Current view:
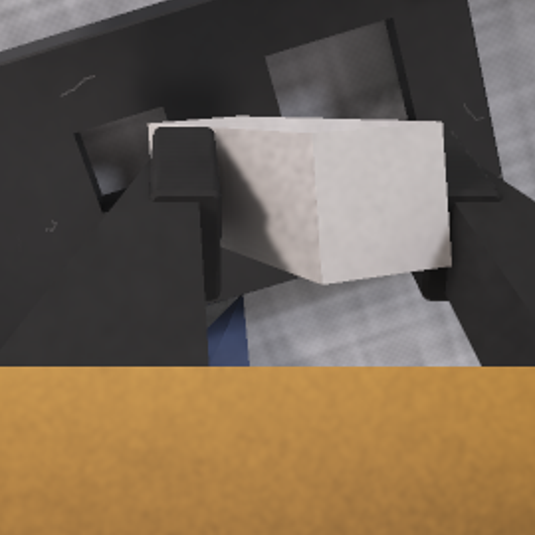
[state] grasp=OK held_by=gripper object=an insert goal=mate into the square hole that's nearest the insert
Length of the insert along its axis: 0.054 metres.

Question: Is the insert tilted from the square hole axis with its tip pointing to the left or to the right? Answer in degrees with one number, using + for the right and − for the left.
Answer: -17
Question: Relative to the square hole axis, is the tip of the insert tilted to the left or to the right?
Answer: Left
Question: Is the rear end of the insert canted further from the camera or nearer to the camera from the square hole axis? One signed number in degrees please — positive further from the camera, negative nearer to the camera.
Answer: -18
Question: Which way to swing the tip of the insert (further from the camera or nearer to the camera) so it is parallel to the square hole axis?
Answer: Nearer
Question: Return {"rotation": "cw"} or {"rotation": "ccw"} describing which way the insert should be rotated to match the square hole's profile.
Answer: {"rotation": "ccw"}
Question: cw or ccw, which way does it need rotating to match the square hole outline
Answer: ccw
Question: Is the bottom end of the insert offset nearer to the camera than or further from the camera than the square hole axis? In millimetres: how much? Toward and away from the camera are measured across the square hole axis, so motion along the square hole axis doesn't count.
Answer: Nearer, 2.5 mm
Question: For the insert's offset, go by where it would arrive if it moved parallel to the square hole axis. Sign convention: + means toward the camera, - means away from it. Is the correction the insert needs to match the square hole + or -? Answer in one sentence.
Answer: The correction is -.
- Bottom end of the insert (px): [197, 168]
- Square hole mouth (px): [132, 160]
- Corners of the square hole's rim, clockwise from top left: [73, 133], [162, 106], [189, 187], [102, 213]
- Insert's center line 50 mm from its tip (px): [361, 197]
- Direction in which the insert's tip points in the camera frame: [-0.32, 0.02, 0.95]
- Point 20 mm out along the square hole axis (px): [135, 216]
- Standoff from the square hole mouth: 11.7 mm
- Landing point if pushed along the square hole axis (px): [191, 138]
